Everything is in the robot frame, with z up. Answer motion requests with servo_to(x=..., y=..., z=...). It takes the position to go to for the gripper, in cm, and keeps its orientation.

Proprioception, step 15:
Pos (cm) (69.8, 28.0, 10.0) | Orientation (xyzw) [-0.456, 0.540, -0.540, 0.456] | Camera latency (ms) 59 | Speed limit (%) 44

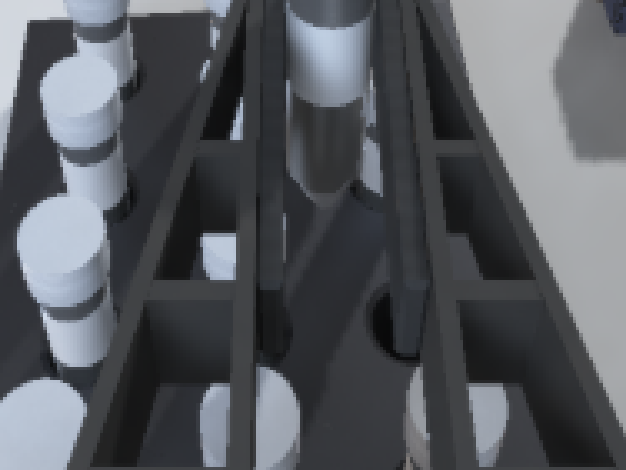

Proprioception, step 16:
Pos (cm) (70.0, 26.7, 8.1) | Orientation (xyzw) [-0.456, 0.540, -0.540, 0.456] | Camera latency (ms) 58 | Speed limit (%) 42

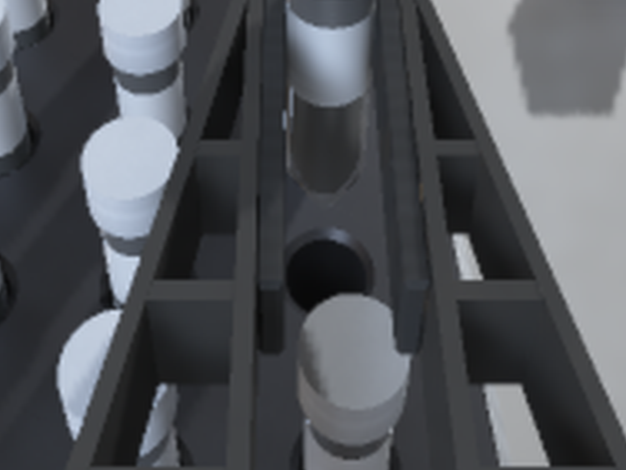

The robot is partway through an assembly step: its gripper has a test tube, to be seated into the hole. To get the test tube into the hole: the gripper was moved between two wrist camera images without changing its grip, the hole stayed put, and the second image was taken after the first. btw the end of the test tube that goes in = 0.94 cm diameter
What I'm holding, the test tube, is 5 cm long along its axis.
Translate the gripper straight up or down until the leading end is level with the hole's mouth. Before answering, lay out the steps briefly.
Now at (70.0, 26.7, 8.1)
Move by (0.0, 0.0, -1.7)
x: 70.0 + 0.0 = 70.0
y: 26.7 + 0.0 = 26.7
z: 8.1 - 1.7 = 6.4
Answer: servo_to(x=70.0, y=26.7, z=6.4)
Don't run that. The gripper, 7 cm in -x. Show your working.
Now at (70.0, 26.7, 8.1)
Move by (-7.0, 0.0, 0.0)
x: 70.0 - 7.0 = 63.0
y: 26.7 + 0.0 = 26.7
z: 8.1 + 0.0 = 8.1
Answer: servo_to(x=63.0, y=26.7, z=8.1)
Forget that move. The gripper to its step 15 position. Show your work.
Now at (70.0, 26.7, 8.1)
Move by (-0.2, 1.3, 1.9)
x: 70.0 - 0.2 = 69.8
y: 26.7 + 1.3 = 28.0
z: 8.1 + 1.9 = 10.0
Answer: servo_to(x=69.8, y=28.0, z=10.0)
